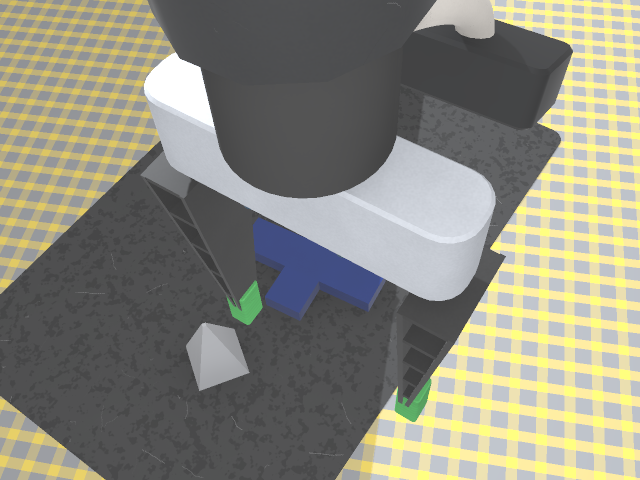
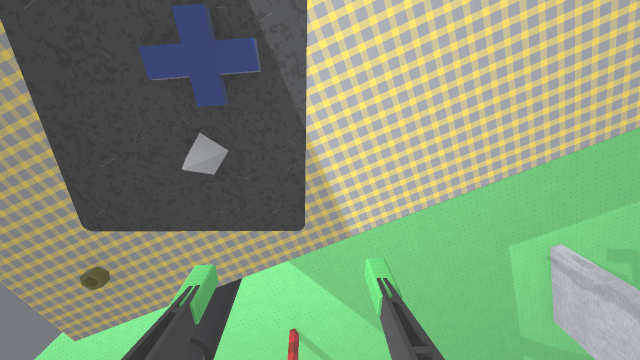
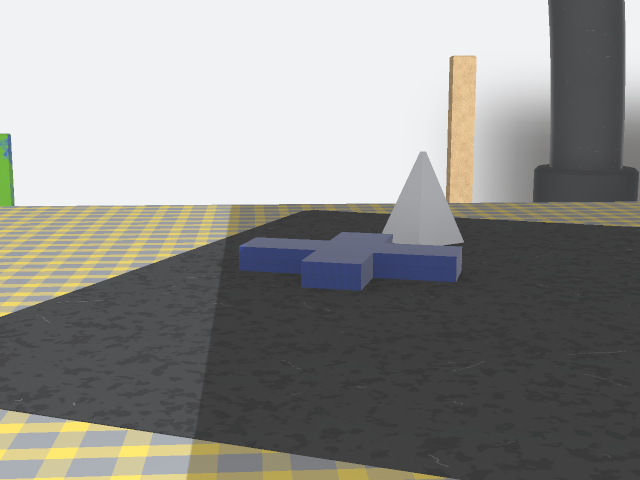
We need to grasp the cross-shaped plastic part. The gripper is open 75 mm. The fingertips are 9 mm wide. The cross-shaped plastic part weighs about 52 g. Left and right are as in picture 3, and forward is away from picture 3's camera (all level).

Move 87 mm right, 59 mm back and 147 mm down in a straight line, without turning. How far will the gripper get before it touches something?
All the way
